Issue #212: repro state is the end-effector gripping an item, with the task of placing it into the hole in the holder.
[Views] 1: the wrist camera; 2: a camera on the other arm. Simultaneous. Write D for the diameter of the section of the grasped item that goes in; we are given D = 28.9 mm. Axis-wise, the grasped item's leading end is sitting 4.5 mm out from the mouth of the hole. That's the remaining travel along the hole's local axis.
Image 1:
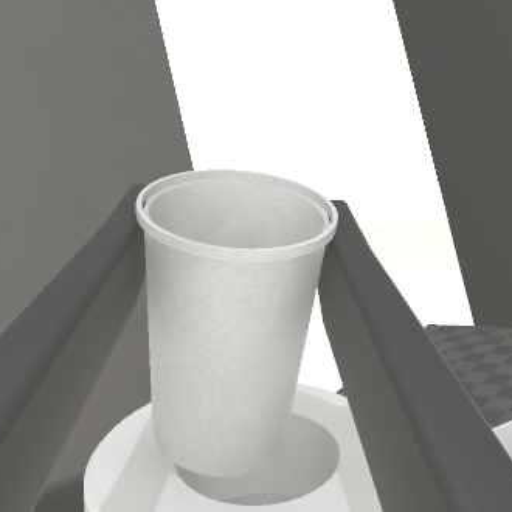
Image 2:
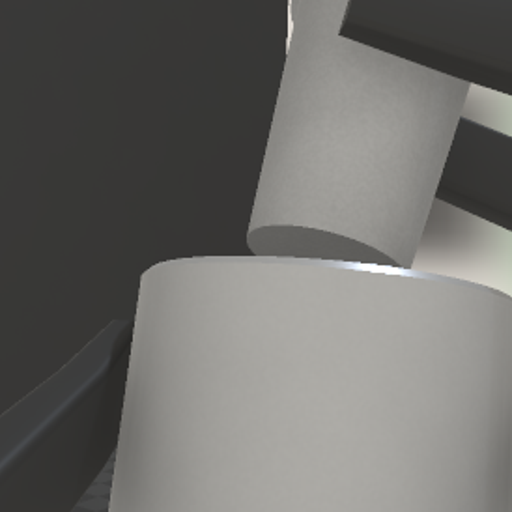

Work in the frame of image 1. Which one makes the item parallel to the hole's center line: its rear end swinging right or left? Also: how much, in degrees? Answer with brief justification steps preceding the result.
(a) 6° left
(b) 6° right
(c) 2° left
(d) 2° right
Tip at [219, 424]
50 mm back along its center line: [237, 210]
If it were straight, that would be at [210, 195]
The difference has a component of 26.6 px right
At about 4.84 px/mm, that's 26.6 / 4.84 = 5.5 mm
Its rear end leans asin(5.5 / 50) = 6° that way, so its tip points left
=> a
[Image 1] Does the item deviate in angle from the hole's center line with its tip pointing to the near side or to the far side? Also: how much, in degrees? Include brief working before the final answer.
If it were straight, the item would be seen about 61° from end-on
It's seen about 50° from end-on
Its rear end leans 61 - 50 = 11° to the near side, so its tip points to the far side
=> Far side, 11°
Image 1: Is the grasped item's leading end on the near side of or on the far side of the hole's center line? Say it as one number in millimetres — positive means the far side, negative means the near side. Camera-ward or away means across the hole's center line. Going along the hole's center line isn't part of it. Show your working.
Image 1: tip at [219, 424], hole at [257, 451]
Image 2: tip at [326, 261], hole at [331, 294]
Let g be the gap along the axis, d the offset away from image 1's camera, and s the offset to the right in image 1
s ≈ -7.7 mm
In image 1 it looks 5.6 mm out along the axis: 0.86 g + 0.51 d + 0.01 s = 5.6
In image 2 it looks -1.4 mm across the axis (right is positive): -0.97 d - 0.26 s = -1.4
Solving: g = 4.5 mm, d = 3.5 mm
=> 3.5
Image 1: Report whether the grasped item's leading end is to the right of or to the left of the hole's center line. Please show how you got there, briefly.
Tip at [219, 424], hole at [257, 451]
Gap along the axis ≈ 4.5 mm
Pushed straight in, it lands at [220, 444]
Its miss has a component of 36.1 px left
Scale that way ≈ 4.66 px/mm
Offset = 36.1 / 4.66 = 7.7 mm
=> Left
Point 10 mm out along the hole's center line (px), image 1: [255, 405]
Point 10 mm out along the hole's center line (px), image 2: [336, 241]
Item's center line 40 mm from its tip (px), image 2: [377, 71]
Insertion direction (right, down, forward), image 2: [-0.09, 0.97, -0.21]
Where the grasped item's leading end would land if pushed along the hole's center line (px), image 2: [323, 286]
